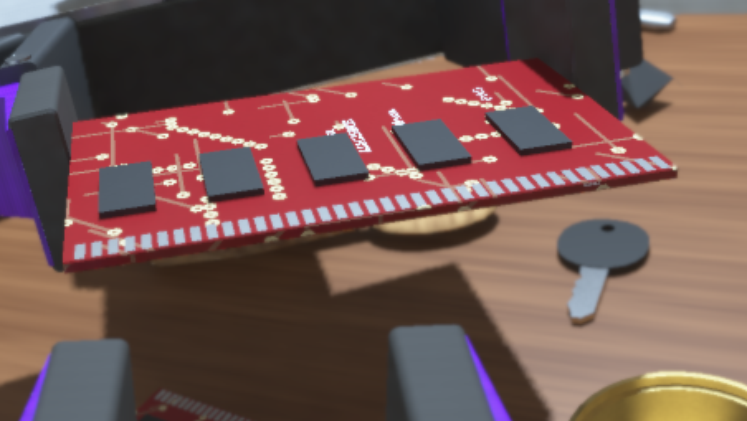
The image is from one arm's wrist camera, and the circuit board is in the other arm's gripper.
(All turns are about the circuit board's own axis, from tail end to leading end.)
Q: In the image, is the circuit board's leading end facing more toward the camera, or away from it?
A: Toward
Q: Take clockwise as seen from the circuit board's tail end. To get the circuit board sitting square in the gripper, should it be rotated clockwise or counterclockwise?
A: Clockwise
